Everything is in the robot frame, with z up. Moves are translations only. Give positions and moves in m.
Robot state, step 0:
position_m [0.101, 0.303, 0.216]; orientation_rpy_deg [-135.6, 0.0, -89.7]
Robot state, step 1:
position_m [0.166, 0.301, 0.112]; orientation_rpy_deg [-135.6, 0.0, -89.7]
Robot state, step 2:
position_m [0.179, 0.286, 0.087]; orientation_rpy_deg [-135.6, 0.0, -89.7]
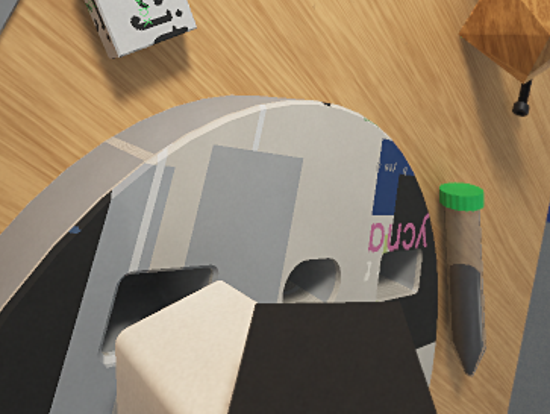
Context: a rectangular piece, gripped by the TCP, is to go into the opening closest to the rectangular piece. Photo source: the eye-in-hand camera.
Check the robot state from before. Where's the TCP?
[0.179, 0.286, 0.087]
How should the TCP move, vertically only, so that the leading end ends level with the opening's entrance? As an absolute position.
[0.179, 0.286, 0.073]
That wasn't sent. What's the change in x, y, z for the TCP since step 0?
[0.078, -0.017, -0.129]
